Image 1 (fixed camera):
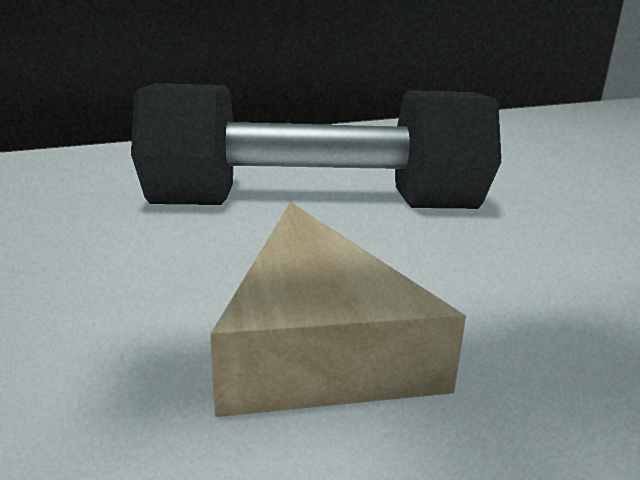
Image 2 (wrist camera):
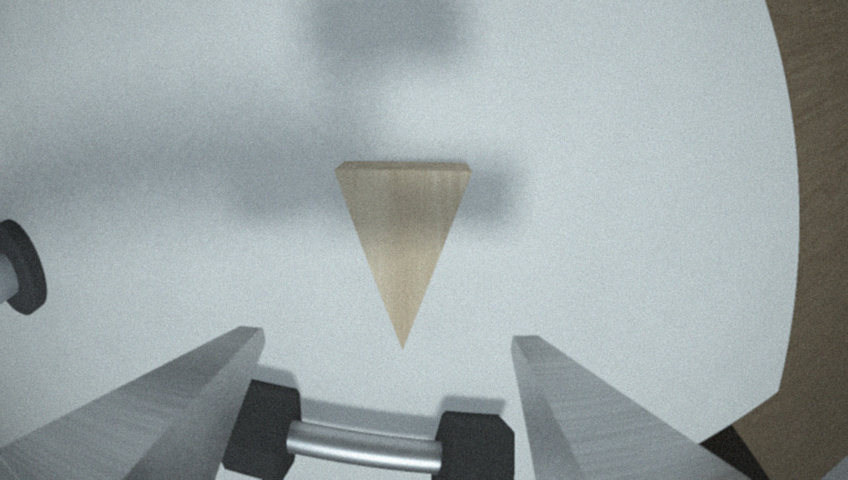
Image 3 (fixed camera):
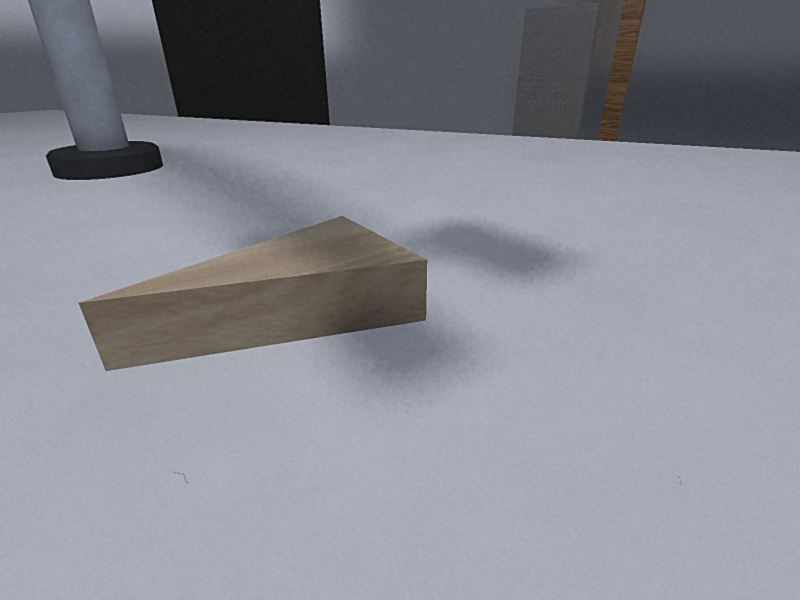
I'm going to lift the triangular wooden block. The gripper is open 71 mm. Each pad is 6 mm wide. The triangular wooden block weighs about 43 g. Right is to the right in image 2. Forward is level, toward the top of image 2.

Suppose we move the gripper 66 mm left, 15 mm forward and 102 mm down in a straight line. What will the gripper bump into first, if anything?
The triangular wooden block
